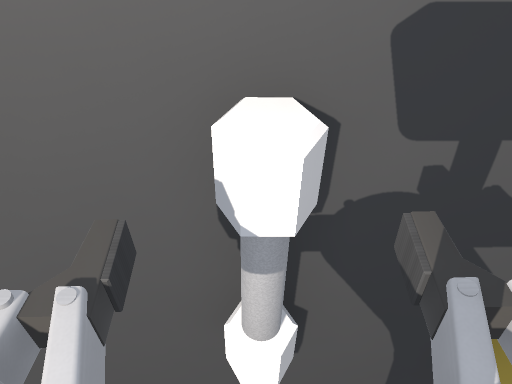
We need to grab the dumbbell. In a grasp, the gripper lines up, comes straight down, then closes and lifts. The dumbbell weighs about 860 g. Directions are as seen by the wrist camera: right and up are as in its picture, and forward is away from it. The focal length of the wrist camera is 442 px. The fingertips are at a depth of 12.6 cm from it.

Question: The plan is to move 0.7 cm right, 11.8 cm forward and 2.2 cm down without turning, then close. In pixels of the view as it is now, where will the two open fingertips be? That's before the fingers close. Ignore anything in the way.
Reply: [203, 254] and [341, 250]

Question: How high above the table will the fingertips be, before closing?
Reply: 0.8 cm

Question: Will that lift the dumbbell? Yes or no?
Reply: Yes

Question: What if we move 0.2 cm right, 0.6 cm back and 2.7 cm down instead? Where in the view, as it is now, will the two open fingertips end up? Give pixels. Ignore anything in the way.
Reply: [132, 336] and [411, 330]
